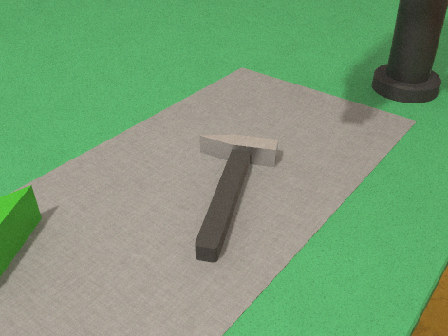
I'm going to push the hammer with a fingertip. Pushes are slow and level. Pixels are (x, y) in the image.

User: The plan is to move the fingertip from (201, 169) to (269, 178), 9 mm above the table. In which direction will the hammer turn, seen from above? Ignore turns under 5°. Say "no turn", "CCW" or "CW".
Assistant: CCW
